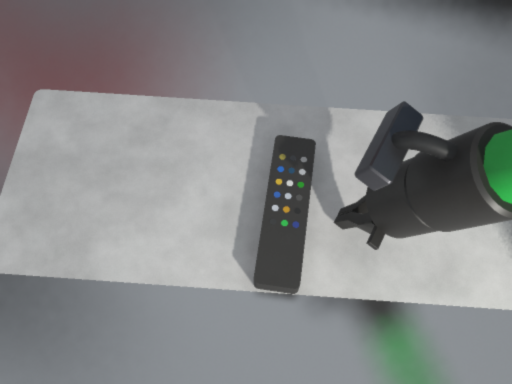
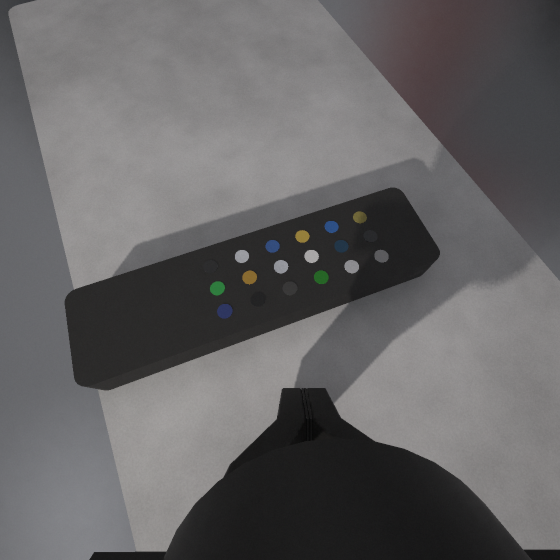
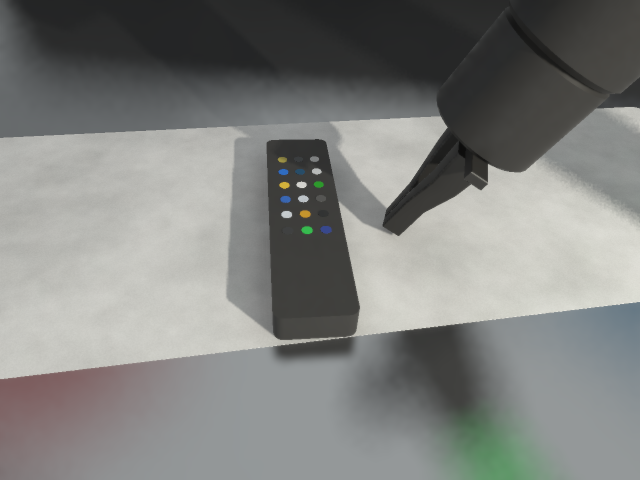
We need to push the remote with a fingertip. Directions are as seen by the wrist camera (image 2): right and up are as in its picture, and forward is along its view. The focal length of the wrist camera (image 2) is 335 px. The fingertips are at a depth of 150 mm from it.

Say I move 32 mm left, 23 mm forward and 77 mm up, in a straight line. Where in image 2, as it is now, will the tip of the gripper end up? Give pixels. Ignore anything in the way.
(238, 237)

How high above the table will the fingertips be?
15 mm

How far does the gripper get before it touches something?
About 30 mm
